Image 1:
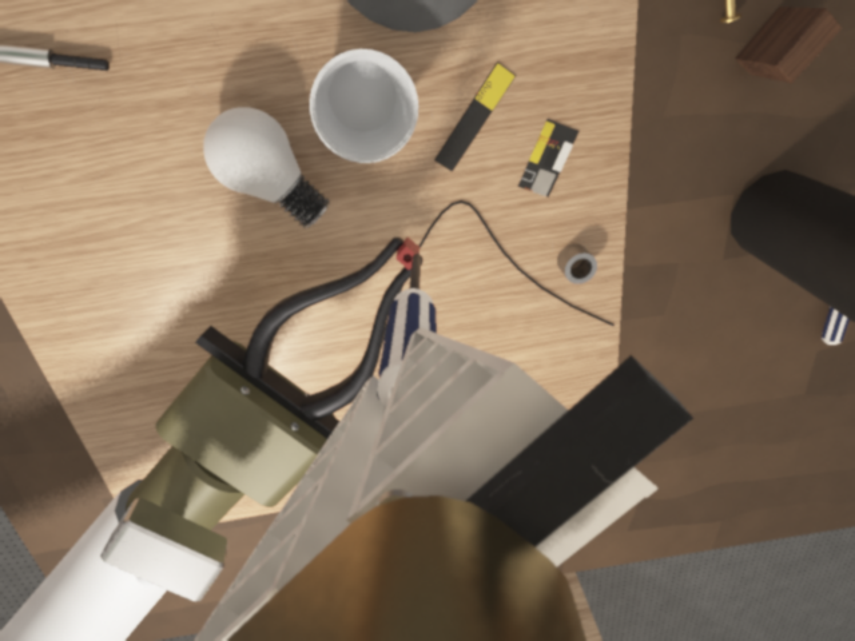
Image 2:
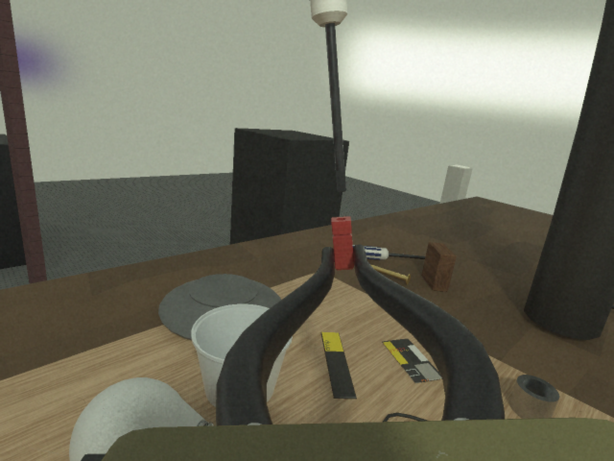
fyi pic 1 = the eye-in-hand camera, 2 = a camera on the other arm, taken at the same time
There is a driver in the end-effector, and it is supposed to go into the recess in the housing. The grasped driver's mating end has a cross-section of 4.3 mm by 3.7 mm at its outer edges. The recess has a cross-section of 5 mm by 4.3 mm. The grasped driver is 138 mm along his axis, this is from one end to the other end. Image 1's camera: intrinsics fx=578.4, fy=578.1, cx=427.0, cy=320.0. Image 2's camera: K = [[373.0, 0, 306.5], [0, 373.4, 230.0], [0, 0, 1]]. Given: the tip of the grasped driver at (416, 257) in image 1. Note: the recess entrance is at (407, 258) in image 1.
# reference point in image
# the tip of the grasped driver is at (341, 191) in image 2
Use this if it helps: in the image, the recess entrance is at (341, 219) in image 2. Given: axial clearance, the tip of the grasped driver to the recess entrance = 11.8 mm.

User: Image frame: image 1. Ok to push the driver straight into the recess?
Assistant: Not yet. Move the driver 5 mm to the left and 3 mm toward the bottom of the picture. Then push it straight in.
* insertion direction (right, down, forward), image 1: [0.00, -0.35, 0.94]
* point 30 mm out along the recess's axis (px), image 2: (336, 153)
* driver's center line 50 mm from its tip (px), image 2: (333, 76)
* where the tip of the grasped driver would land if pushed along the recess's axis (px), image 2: (343, 215)
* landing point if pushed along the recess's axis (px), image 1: (417, 251)

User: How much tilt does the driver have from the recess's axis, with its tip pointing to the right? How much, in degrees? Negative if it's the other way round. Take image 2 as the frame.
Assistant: 0
